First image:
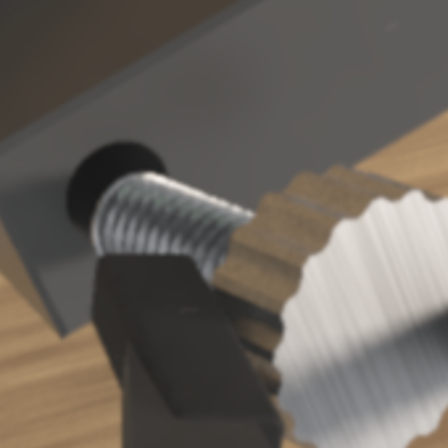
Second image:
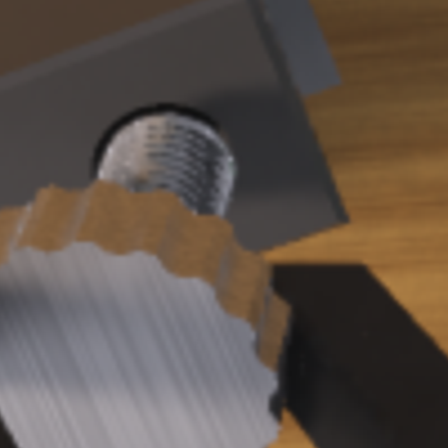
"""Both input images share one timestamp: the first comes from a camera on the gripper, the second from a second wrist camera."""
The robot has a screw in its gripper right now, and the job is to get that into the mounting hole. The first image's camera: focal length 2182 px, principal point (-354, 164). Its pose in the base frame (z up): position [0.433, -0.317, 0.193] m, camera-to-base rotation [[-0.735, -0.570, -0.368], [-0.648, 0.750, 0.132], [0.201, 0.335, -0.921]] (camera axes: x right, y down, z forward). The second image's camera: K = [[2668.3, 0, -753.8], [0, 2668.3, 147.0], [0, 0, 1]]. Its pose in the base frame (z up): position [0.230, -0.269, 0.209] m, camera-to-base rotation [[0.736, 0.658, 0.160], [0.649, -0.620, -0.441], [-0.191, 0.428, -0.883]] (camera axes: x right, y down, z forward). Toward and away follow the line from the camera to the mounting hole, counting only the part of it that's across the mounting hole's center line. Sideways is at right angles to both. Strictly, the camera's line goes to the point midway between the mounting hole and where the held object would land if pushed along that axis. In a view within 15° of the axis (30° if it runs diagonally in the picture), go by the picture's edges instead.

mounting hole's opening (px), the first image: (117, 192)
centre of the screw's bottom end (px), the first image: (130, 220)
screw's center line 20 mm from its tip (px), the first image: (271, 280)
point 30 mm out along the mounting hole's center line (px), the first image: (257, 314)
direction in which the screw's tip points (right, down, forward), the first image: [-0.43, -0.25, 0.87]
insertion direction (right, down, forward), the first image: [-0.20, -0.34, 0.92]
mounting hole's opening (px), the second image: (162, 165)
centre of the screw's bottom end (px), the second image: (170, 167)
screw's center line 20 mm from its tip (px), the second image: (128, 292)
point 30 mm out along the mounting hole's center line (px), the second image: (210, 350)
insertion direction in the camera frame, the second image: [0.19, -0.43, 0.88]
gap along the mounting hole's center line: 3.5 mm
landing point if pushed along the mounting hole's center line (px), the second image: (165, 147)
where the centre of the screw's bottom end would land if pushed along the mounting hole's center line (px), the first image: (116, 207)

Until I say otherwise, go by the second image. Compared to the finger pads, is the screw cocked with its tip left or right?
right

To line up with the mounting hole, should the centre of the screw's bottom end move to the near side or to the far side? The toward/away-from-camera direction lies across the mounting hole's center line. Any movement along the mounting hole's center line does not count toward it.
far side

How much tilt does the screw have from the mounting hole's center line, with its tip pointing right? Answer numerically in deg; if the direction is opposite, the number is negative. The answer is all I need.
15

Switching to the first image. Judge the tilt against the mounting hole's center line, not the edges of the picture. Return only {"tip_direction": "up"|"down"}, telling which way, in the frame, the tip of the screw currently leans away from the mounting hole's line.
{"tip_direction": "down"}

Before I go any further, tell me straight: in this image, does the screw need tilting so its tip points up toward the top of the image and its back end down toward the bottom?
Yes

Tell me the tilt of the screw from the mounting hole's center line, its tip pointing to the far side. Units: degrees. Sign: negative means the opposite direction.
-8
